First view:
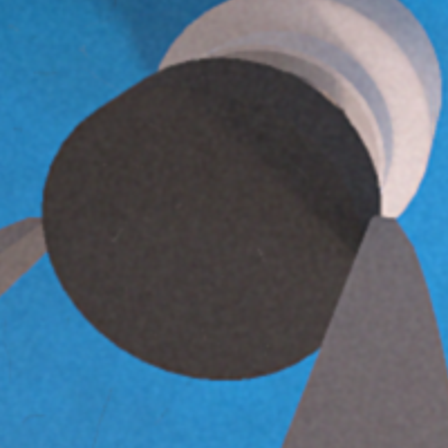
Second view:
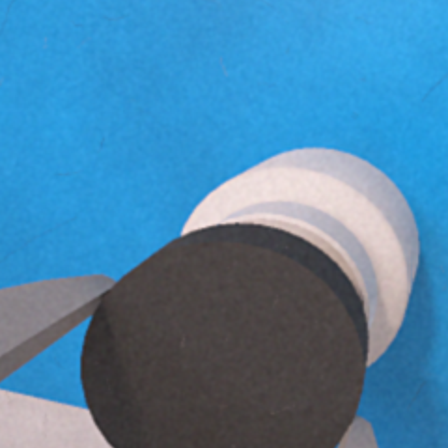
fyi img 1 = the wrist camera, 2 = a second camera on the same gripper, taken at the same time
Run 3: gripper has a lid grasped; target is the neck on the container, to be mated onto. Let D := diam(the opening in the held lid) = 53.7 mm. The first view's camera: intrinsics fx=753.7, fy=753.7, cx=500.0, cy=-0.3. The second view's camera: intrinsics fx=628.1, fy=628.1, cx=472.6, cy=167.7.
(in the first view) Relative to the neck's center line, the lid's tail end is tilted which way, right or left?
Left
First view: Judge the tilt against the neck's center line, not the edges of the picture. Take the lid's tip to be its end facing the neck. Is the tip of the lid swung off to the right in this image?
Yes.
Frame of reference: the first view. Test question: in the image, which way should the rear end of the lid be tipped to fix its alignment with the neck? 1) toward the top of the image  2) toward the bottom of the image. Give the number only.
1
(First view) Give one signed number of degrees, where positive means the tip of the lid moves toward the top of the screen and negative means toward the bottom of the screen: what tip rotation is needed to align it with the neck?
-4
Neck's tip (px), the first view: [263, 163]
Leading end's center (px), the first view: [236, 197]
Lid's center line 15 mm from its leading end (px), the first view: [201, 239]
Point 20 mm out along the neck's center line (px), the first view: [230, 203]
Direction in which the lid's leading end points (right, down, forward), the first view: [0.07, -0.24, 0.97]
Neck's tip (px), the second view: [268, 312]
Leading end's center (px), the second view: [244, 341]
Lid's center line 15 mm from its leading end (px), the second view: [225, 373]
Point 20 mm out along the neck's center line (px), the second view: [240, 347]
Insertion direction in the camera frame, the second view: [0.00, -0.19, 0.98]
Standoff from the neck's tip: 17 mm
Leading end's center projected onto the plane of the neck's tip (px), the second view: [268, 311]
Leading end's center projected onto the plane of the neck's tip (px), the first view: [263, 163]
